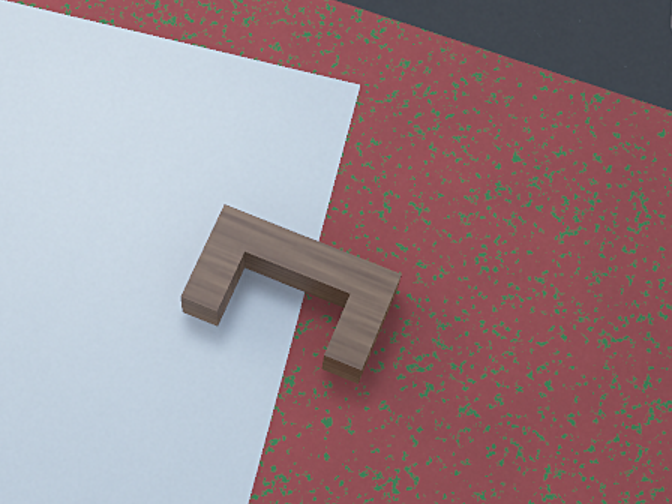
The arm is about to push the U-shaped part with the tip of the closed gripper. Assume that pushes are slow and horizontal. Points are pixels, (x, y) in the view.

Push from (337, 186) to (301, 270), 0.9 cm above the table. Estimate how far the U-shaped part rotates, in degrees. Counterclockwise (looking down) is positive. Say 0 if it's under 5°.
0
